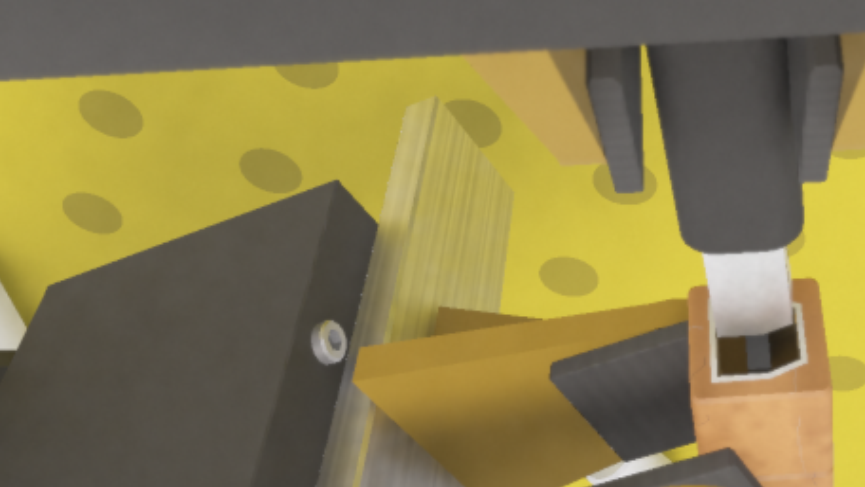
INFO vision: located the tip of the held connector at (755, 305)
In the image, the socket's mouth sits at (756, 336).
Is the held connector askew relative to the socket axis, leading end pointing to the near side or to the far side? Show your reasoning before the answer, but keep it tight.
Leading end at (755, 305)
30 mm back along its center line: (720, 63)
If it were straight, that would be at (738, 78)
The difference has a component of 17.1 px to the far side
At about 7.73 px/mm, that's 17.1 / 7.73 = 2.2 mm
Its tail end leans asin(2.2 / 30) = 4° that way, so its leading end points to the near side
Answer: near side
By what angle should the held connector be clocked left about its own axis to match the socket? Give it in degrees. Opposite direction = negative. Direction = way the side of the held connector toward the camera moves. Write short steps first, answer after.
Across its leading end, its midline runs from (718, 307) to (792, 303)
Matched to the socket, that would run from (718, 309) to (792, 301)
So it's rolled about 4° left
Answer: -4
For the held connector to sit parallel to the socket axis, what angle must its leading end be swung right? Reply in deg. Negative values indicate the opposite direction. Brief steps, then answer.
Leading end at (755, 305)
30 mm back along its center line: (720, 63)
If it were straight, that would be at (738, 78)
The difference has a component of 17.1 px left
At about 11.8 px/mm, that's 17.1 / 11.8 = 1.4 mm
Its tail end leans asin(1.4 / 30) = 3° that way, so its leading end points right
Answer: -3
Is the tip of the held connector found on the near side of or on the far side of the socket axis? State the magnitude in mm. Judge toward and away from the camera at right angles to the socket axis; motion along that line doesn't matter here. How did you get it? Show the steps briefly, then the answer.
Leading end at (755, 305), socket at (756, 336)
Gap along the axis ≈ 0.6 mm
Pushed straight in, it lands at (755, 309)
Its miss has a component of 27.0 px to the far side
Scale that way ≈ 8.31 px/mm
Offset = 27.0 / 8.31 = 3.2 mm
Answer: far side, 3.2 mm
